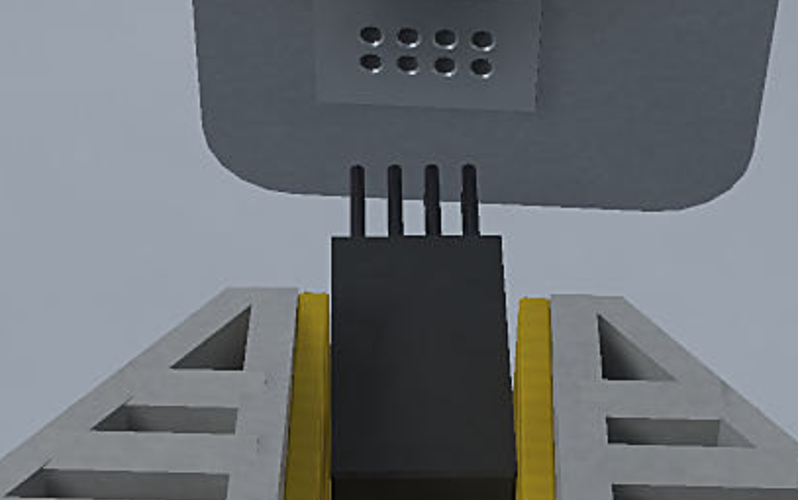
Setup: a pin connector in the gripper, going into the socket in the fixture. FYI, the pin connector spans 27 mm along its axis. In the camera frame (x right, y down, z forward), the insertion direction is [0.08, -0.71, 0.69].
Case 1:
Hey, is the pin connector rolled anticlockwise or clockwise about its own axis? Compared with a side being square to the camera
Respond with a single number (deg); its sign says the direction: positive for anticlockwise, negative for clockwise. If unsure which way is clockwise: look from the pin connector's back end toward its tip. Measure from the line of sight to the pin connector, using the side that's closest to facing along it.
-2
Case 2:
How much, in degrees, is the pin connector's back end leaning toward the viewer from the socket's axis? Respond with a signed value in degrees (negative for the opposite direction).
0
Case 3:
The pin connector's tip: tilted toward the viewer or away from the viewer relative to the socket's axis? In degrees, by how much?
0°
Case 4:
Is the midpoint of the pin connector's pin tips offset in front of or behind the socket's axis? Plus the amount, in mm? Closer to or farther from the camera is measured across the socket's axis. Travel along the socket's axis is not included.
6.5 mm behind
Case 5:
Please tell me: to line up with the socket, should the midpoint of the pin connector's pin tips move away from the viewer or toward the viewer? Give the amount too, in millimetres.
6.5 mm toward
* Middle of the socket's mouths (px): (426, 52)
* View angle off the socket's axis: 42°
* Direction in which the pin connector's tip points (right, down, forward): [0.00, -0.72, 0.70]
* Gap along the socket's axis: 6.3 mm
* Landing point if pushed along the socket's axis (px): (417, 119)
